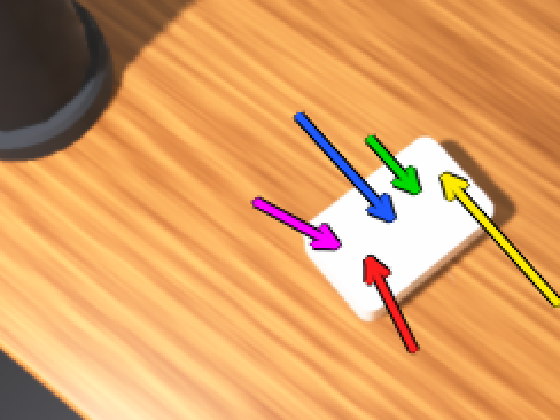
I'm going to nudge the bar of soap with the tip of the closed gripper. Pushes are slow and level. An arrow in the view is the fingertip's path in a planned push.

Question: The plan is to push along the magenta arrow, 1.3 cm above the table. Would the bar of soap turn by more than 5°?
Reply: Yes.
